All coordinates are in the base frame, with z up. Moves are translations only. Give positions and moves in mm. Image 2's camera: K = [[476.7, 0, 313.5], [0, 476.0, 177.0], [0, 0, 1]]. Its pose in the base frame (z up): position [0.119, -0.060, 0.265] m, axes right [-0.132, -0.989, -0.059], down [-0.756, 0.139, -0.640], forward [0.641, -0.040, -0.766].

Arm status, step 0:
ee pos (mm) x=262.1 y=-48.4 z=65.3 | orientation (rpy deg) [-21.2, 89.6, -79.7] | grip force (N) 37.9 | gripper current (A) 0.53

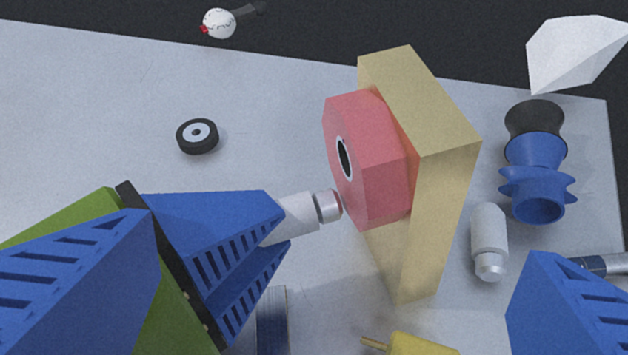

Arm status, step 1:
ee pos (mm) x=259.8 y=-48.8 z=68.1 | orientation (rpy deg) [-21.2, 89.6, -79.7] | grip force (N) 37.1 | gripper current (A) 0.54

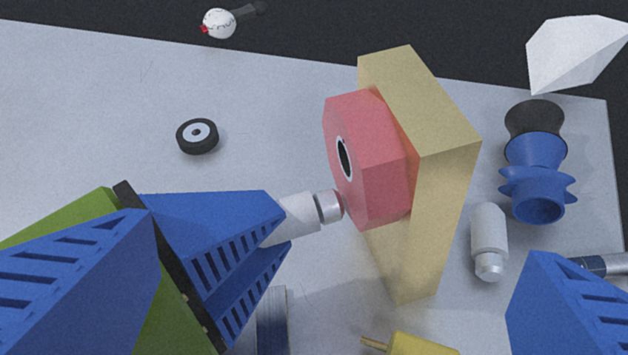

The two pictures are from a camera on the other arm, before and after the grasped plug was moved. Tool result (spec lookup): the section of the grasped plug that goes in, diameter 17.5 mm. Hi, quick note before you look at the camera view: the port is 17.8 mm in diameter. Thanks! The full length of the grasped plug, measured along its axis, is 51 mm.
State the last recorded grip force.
37.1 N

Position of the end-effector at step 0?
x=262.1 y=-48.4 z=65.3
